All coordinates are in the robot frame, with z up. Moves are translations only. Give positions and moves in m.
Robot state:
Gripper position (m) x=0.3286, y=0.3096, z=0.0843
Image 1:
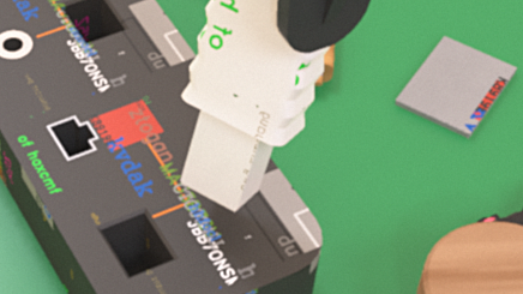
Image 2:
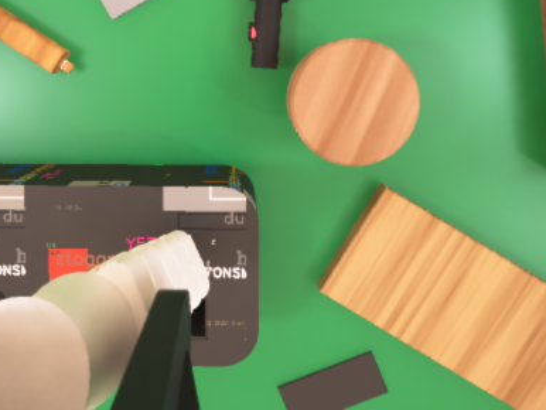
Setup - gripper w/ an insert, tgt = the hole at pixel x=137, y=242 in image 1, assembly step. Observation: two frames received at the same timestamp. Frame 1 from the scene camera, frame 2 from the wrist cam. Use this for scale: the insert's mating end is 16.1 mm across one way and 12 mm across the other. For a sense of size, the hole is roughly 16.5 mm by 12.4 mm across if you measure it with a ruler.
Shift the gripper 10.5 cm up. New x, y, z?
x=0.3286, y=0.3096, z=0.1893
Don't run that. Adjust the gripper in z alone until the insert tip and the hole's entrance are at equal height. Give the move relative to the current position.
x=0.0000, y=0.0000, z=-0.0093
